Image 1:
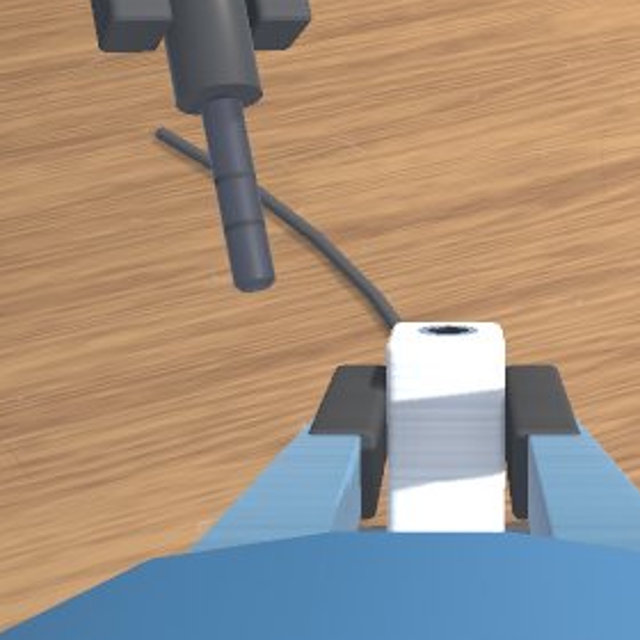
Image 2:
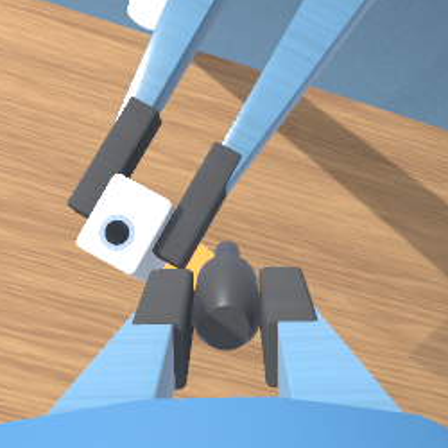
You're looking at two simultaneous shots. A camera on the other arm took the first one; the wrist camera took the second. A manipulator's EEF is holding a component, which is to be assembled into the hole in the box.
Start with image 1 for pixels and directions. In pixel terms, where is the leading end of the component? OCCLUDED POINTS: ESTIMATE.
x=256, y=289

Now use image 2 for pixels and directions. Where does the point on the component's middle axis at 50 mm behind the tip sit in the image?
x=226, y=311

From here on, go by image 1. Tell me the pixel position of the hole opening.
x=448, y=330

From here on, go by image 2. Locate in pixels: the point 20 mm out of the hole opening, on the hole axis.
x=101, y=221

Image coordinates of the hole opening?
x=116, y=232

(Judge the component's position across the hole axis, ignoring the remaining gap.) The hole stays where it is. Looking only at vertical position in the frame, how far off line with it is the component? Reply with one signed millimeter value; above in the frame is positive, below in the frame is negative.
-6.2 mm

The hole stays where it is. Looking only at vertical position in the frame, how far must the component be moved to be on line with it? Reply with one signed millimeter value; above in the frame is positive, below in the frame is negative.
+6.2 mm

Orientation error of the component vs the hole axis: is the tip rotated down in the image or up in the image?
up

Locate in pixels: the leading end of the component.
x=227, y=252

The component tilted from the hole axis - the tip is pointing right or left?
left

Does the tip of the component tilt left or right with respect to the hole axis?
left

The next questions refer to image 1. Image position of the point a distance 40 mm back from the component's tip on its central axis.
x=208, y=39

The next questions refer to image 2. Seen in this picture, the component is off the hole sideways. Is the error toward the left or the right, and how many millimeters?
Toward the right, 29.4 mm

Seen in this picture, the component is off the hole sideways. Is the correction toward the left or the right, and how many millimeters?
Toward the left, 29.4 mm

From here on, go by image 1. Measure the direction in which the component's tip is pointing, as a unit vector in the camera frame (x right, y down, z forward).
[0.21, 0.97, -0.13]

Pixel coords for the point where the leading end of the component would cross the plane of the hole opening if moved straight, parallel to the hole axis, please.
x=257, y=340

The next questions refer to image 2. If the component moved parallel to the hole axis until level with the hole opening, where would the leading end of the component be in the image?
x=229, y=255

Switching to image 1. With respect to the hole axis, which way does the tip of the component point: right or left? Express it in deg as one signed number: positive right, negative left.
11

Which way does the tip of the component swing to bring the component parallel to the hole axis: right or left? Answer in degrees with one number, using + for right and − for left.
-11
